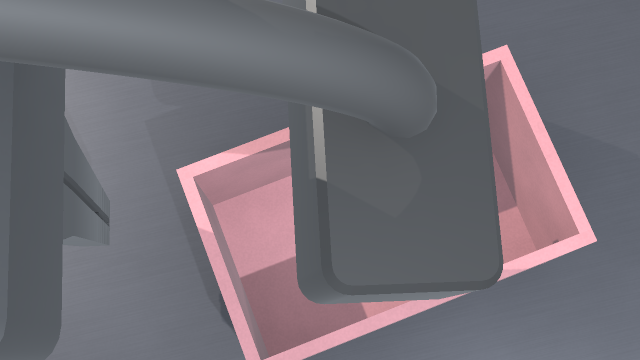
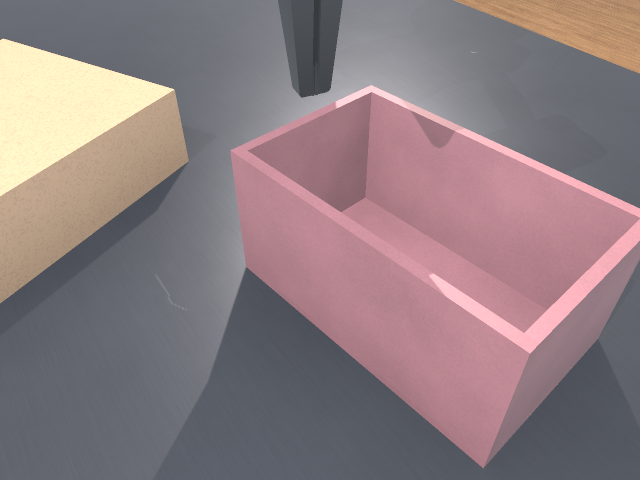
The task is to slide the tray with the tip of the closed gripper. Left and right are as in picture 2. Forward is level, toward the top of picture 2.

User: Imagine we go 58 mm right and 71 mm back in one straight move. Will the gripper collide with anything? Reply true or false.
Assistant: true
